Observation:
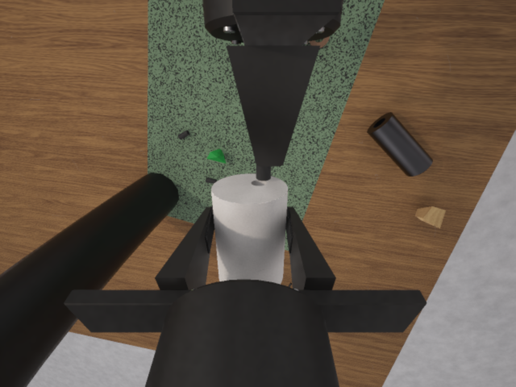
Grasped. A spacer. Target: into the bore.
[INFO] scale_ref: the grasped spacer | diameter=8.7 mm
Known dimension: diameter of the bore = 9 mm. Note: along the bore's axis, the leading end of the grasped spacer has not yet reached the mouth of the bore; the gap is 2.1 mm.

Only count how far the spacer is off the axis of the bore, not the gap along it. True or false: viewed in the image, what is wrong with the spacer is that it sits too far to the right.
True
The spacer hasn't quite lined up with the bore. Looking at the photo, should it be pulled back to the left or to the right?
It should be pulled back to the left.
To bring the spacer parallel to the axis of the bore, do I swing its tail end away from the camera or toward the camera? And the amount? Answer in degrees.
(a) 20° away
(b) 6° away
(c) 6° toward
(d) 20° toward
b
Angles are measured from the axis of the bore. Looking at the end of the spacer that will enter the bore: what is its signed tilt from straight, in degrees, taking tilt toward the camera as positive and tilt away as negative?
-6°
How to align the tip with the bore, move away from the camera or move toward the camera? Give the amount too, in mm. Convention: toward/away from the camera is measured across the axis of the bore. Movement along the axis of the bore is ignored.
Toward, 3.3 mm
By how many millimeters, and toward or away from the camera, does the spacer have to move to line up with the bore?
3.3 mm toward the camera.
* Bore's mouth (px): [258, 182]
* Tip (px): [263, 177]
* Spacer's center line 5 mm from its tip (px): [263, 169]
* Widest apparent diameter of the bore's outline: 15 px
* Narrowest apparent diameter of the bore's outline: 6 px
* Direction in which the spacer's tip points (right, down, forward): [0.00, 0.86, 0.51]
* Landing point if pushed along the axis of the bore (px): [263, 180]
